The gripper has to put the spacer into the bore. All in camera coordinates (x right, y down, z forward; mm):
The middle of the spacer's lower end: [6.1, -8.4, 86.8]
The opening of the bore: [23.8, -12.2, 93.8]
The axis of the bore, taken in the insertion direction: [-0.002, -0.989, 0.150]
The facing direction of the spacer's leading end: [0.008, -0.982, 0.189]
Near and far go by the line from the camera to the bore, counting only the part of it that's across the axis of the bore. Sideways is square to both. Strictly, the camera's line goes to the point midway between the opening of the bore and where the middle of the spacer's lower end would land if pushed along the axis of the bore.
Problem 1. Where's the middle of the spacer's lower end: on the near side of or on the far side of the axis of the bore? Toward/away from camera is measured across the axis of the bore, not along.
Near side

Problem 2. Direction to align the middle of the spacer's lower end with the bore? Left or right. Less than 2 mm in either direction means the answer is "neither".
Right

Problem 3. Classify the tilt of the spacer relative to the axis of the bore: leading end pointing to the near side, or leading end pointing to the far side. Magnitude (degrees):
2 deg to the far side
